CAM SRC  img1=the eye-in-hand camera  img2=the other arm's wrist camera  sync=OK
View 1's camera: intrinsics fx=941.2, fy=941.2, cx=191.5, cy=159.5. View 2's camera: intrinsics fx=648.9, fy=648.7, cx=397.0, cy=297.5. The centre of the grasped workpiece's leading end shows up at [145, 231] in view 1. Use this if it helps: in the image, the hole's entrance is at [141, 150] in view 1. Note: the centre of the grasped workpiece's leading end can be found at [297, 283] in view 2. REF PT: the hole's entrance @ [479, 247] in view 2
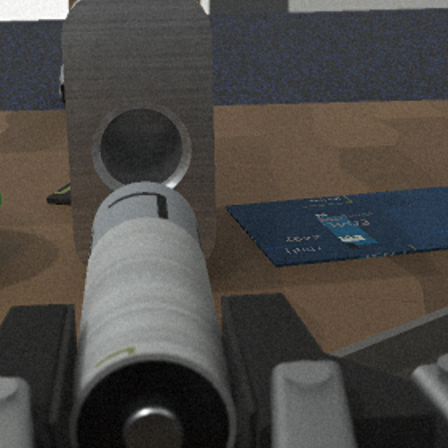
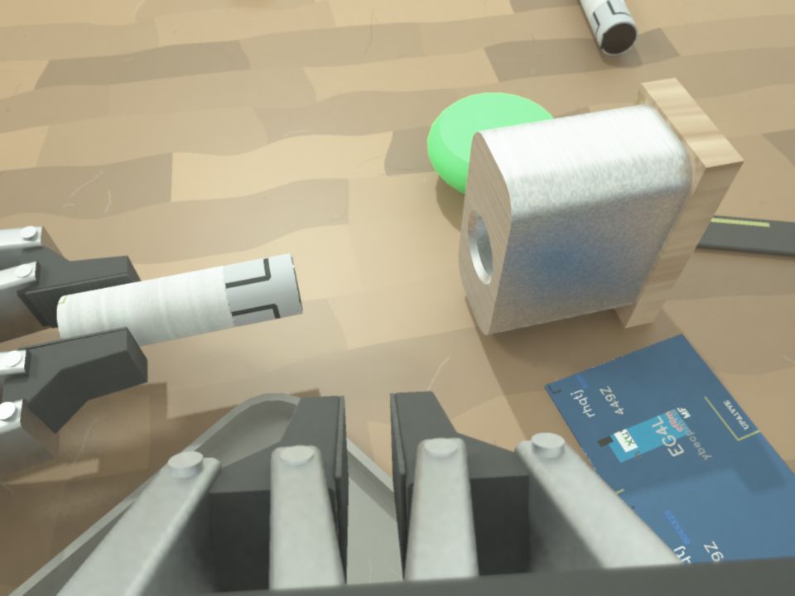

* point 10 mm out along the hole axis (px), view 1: [142, 161]
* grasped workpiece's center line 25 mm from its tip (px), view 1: [147, 286]
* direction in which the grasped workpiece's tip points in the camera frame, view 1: [-0.06, -0.25, 0.97]
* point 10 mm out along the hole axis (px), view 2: [448, 253]
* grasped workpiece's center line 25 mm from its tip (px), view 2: [212, 300]
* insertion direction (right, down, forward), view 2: [0.97, -0.19, 0.14]
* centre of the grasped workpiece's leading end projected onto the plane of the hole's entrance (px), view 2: [479, 248]
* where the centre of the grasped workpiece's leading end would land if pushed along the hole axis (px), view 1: [140, 154]
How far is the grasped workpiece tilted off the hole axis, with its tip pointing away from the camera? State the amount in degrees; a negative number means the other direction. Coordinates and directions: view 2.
-0.7
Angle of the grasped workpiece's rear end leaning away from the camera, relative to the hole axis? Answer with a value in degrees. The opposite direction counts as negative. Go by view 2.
0.7
